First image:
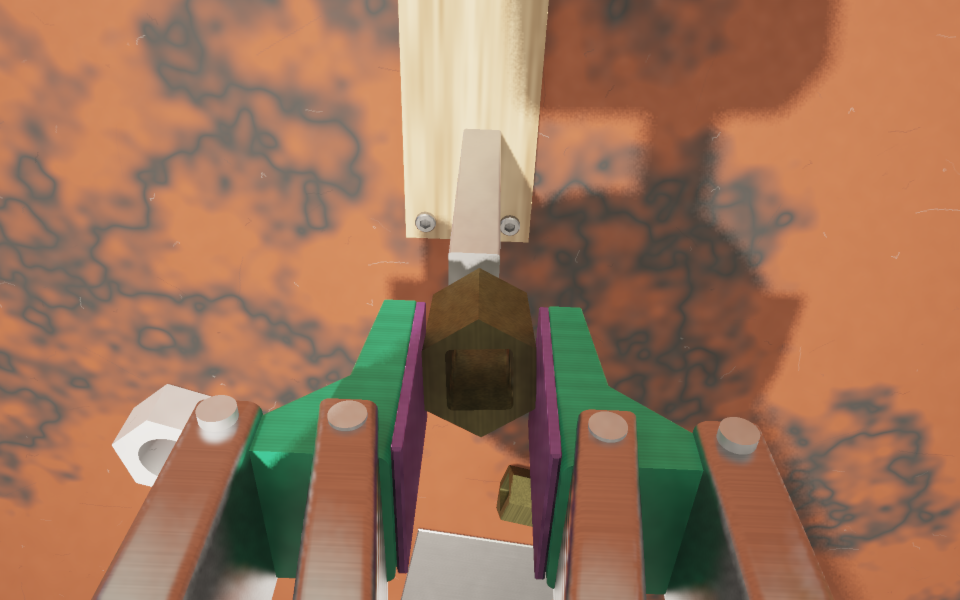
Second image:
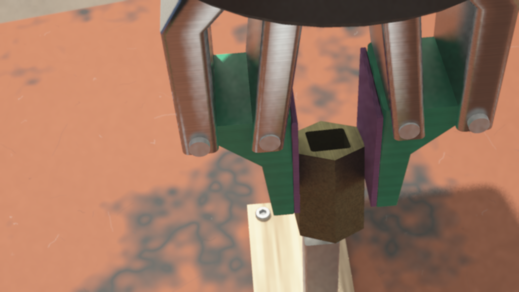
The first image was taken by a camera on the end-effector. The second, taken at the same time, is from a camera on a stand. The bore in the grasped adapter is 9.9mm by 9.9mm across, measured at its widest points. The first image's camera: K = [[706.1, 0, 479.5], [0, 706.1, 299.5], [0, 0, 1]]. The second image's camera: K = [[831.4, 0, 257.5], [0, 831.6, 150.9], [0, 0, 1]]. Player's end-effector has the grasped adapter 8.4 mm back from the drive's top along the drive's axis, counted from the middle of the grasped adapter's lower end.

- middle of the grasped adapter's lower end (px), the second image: (328, 221)
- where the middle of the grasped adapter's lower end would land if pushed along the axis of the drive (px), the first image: (481, 291)
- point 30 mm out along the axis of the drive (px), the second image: (321, 156)
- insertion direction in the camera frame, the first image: [0.03, -0.59, 0.81]
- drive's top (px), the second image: (320, 230)
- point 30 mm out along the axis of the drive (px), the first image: (466, 384)
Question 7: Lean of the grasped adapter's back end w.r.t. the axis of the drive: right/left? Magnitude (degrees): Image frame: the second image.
left, 1 degree
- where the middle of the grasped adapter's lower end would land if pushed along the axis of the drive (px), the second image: (328, 240)
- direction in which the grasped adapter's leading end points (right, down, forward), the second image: [0.05, 0.85, 0.52]
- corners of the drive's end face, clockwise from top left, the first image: (448, 252), (500, 254), (497, 296), (448, 294)
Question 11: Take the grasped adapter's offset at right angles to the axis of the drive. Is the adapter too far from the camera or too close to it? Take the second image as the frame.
Too close to the camera, by 3.5 mm.
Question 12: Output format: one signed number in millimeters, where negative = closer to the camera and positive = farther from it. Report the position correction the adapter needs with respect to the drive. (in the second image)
3.5
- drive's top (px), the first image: (473, 274)
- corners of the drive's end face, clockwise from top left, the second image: (301, 218), (335, 215), (340, 242), (305, 245)
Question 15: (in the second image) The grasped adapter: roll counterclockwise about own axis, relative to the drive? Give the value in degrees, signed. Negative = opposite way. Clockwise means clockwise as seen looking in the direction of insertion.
3
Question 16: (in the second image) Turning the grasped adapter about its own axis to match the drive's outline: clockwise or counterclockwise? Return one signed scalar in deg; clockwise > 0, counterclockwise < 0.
3
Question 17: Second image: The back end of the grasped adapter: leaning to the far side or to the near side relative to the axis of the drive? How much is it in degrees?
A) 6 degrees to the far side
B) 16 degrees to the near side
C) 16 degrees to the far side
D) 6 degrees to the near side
C
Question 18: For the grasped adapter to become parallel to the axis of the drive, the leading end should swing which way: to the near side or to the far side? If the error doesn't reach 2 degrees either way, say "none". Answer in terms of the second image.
far side
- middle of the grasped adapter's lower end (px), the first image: (480, 318)
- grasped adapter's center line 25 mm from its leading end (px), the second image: (327, 140)
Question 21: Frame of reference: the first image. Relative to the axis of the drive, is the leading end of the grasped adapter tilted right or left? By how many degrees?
0 degrees
